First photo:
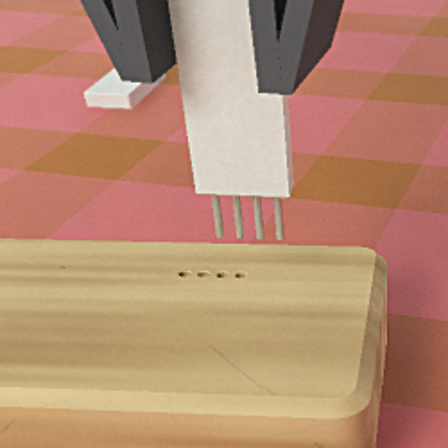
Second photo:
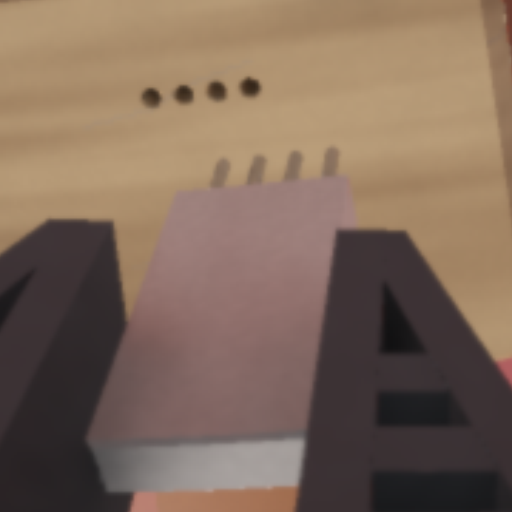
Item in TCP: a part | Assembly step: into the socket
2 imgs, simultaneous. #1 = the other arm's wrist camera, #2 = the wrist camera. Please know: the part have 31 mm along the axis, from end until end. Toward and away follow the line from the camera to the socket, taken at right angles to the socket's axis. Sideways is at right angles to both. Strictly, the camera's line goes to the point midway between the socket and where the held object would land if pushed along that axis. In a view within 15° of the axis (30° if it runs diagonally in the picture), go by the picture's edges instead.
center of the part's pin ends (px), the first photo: (250, 237)
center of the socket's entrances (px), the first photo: (212, 274)
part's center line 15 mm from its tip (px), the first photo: (238, 117)
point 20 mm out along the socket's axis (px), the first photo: (190, 123)
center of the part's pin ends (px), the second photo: (277, 159)
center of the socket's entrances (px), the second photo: (200, 92)
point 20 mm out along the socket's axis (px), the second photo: (135, 226)
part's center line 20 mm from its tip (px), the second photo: (237, 332)
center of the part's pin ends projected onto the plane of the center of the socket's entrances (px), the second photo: (290, 117)
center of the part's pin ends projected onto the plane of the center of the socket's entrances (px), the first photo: (256, 285)
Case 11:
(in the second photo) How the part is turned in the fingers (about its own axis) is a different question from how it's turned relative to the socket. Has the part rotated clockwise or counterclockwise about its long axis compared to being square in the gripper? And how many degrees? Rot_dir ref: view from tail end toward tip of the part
counterclockwise, 8.0 degrees
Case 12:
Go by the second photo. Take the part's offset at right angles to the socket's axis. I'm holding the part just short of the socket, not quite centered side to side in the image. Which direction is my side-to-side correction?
Leftward.
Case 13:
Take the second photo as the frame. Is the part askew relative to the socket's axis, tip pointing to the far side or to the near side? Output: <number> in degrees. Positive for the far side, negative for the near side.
-1.1
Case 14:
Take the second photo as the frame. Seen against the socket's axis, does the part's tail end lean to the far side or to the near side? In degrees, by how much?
far side, 1.1 degrees
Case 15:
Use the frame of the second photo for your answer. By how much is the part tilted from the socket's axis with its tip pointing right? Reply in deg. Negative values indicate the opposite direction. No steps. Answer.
-1.8
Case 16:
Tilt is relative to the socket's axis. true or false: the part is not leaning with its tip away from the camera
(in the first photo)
false
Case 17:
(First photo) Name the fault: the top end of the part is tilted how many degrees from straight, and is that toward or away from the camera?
2.1 degrees toward the camera
